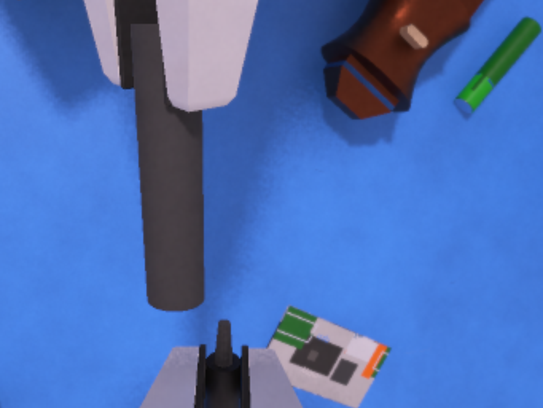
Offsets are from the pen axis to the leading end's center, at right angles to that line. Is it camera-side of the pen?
No.
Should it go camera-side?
Yes.
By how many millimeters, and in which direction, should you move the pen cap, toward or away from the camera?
6.9 mm toward the camera
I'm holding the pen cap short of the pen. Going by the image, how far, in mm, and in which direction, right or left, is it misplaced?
9.7 mm, left
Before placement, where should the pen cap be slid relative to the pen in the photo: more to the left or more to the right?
It should be slid more to the right.
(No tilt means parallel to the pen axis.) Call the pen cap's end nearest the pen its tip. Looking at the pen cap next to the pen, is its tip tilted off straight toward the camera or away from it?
Its tip is tilted off toward the camera.
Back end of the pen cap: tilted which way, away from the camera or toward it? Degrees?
Away from the camera, 8°
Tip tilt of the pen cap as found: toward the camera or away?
As found, the tip is tilted 8° toward the camera.
